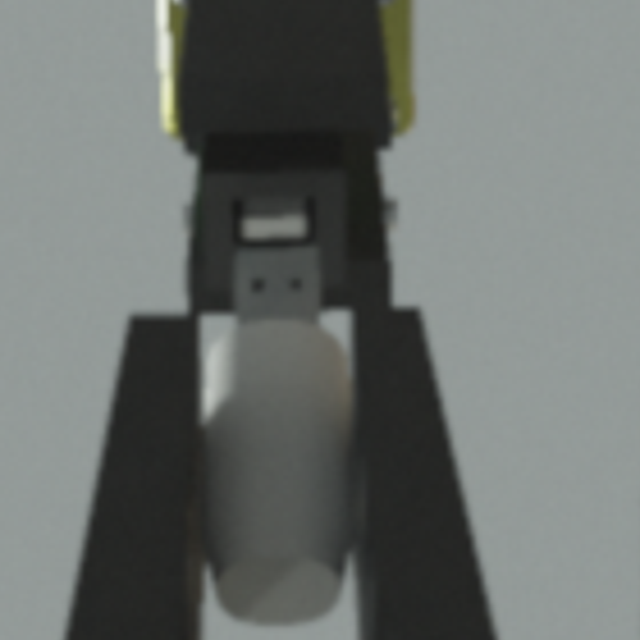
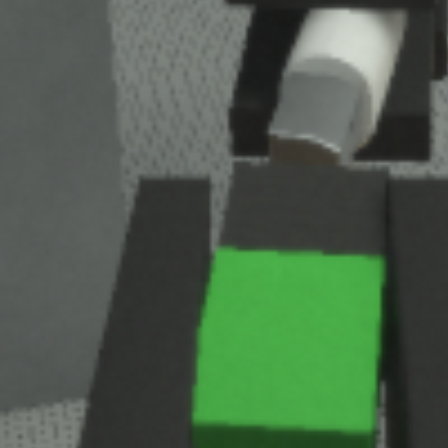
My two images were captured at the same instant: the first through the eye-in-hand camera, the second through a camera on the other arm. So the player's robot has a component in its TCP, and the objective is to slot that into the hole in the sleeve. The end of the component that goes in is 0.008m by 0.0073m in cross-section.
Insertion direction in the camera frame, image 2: [-0.08, 0.40, -0.91]
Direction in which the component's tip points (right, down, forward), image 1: [-0.03, -0.50, 0.86]
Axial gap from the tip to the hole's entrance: 11 mm
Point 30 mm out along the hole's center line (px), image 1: (273, 409)
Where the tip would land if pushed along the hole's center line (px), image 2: (294, 235)
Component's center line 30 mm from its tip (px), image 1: (278, 507)
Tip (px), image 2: (303, 170)
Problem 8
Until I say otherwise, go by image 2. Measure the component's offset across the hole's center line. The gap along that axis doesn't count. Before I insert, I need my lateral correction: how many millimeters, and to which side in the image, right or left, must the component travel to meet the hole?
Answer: 2 mm, right
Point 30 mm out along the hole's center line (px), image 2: (332, 66)
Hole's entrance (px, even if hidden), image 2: (311, 232)
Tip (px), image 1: (277, 275)
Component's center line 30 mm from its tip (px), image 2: (357, 23)
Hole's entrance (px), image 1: (274, 231)
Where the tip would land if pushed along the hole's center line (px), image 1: (277, 218)
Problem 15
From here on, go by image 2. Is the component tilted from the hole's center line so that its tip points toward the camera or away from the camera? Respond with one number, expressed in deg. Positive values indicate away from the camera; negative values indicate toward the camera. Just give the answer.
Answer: 1
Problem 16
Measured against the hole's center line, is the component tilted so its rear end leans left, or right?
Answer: Right
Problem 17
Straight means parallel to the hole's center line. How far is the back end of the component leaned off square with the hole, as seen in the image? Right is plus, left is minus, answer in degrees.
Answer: 7°
